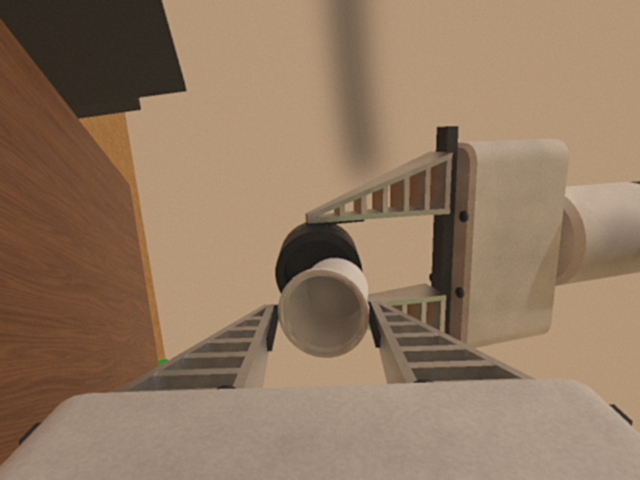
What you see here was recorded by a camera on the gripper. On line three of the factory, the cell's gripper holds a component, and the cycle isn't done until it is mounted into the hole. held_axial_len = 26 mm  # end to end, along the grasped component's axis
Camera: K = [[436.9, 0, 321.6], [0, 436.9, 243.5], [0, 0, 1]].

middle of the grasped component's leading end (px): [336, 289]
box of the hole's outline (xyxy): [284, 240, 353, 306]
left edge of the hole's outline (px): [284, 276]
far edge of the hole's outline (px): [321, 306]
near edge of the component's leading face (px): [334, 258]
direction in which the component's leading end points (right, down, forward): [0.19, -0.19, 0.96]
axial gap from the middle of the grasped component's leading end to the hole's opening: 9.7 mm
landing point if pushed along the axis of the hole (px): [335, 280]
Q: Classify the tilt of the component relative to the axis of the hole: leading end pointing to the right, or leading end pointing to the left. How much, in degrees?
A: 11° right
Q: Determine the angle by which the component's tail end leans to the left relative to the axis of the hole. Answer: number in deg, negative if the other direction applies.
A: +11
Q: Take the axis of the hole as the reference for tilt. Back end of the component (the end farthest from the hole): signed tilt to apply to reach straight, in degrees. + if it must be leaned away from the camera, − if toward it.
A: 3°
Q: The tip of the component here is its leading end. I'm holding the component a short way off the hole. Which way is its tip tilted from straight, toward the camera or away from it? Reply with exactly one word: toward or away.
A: away
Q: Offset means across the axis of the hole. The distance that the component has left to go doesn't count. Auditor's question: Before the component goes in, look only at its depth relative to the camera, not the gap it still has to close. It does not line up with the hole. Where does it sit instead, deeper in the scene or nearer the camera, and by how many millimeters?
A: Deeper in the scene, 3.3 mm
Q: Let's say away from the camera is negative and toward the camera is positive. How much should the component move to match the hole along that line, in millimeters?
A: +3.3 mm
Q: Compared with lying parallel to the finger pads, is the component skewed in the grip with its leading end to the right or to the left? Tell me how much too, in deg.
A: 12° right
